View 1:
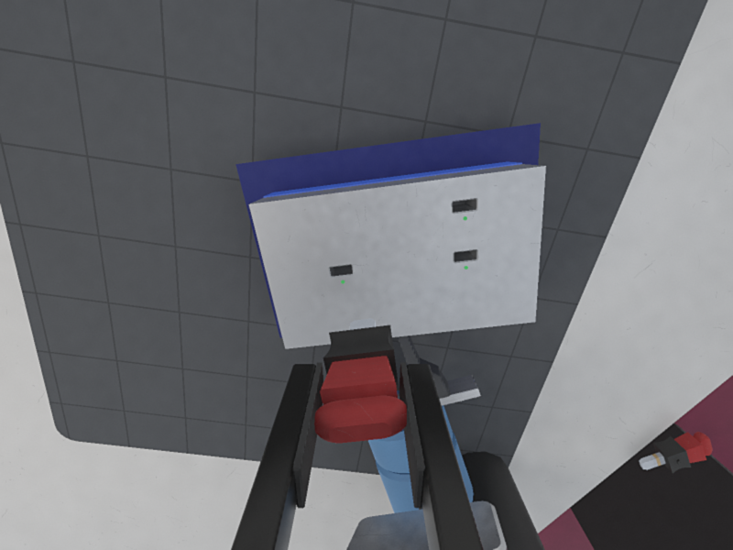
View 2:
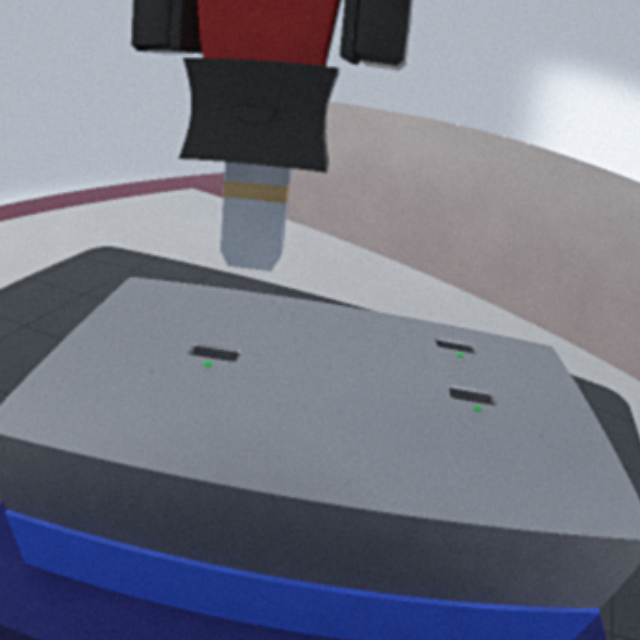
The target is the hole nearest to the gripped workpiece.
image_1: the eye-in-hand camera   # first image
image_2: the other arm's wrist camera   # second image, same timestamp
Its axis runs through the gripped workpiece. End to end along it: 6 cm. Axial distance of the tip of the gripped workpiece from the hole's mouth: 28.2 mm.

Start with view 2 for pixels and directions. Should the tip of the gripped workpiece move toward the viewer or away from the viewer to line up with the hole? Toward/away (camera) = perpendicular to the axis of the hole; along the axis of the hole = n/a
Away

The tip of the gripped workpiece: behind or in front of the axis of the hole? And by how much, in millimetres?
In front, 16.6 mm

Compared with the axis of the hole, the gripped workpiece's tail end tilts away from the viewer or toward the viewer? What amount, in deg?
Away, 1°

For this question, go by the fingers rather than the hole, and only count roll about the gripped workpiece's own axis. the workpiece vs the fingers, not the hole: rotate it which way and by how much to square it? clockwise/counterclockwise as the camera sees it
clockwise, 8°
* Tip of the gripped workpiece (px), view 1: (363, 322)
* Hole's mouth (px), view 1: (341, 271)
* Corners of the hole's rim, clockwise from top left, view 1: (329, 267), (351, 265), (353, 274), (330, 277)
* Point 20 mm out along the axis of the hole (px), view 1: (337, 286)
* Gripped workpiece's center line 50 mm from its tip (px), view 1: (361, 404)
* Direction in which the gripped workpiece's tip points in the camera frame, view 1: [0.00, -0.34, 0.94]
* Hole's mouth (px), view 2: (214, 352)
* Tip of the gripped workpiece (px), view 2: (250, 265)
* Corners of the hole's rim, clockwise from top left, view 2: (194, 343), (240, 350), (235, 361), (188, 353)
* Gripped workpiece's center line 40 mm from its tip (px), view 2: (268, 40)
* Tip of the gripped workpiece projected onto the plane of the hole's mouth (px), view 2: (241, 394)
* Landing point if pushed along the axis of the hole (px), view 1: (363, 295)
